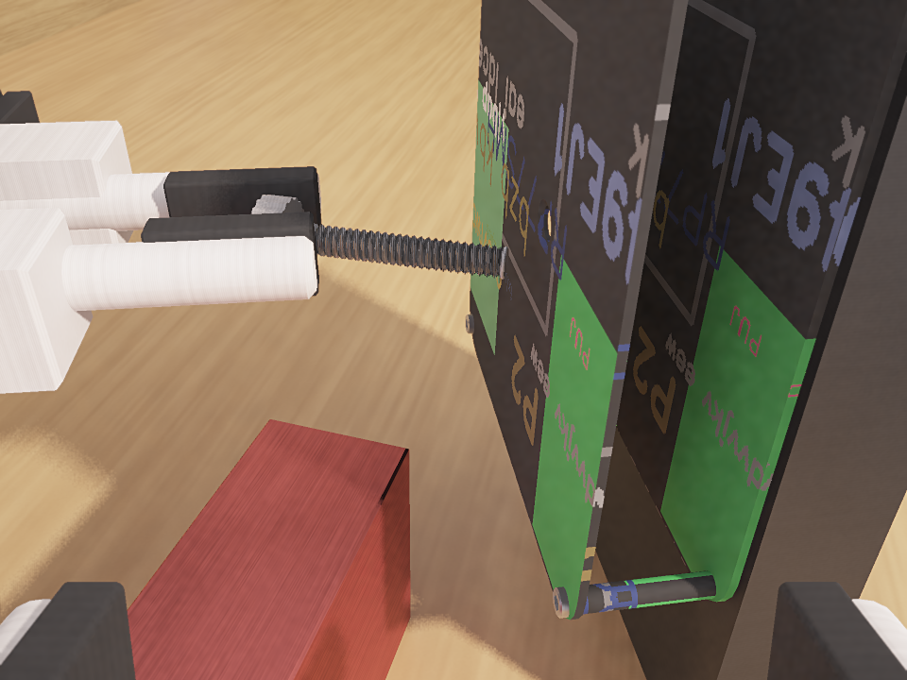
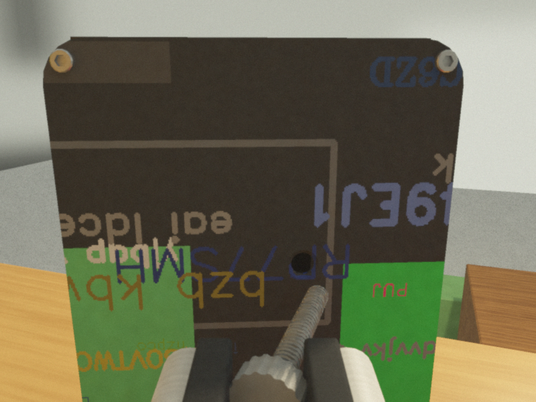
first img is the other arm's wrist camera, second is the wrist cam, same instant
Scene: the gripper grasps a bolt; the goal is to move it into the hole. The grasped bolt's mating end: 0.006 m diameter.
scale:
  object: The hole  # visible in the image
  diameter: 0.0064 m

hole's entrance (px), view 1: x=544, y=223
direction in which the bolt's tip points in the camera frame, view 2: [0.31, -0.25, 0.92]
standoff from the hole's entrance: 7 mm

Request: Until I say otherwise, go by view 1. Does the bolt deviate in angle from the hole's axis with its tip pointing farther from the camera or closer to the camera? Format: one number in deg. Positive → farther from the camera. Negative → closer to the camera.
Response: -18.8

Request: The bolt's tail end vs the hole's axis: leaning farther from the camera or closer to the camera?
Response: farther
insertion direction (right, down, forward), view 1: [0.99, -0.07, 0.14]
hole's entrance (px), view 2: x=302, y=264
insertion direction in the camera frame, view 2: [-0.06, -0.26, 0.96]
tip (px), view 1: x=506, y=263
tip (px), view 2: x=317, y=294
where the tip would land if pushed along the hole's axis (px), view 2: x=313, y=283
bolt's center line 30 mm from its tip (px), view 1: x=343, y=243

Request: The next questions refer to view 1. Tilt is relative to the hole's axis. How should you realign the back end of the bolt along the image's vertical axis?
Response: Tilt it down
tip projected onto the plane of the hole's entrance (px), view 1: x=545, y=260
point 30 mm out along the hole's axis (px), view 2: x=321, y=319
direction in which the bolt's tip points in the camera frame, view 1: [0.98, 0.13, -0.16]
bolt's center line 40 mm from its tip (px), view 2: x=273, y=388

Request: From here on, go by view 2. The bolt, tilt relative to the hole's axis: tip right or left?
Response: right

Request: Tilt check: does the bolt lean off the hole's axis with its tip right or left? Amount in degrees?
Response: right, 20.0°
